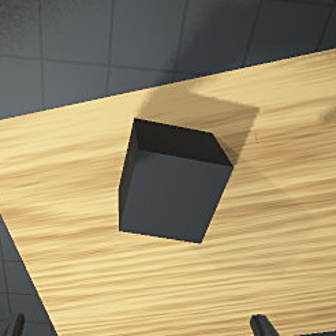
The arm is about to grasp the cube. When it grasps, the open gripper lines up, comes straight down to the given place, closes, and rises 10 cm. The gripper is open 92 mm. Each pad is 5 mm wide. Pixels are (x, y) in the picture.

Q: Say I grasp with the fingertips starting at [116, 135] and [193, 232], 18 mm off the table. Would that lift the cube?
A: No.
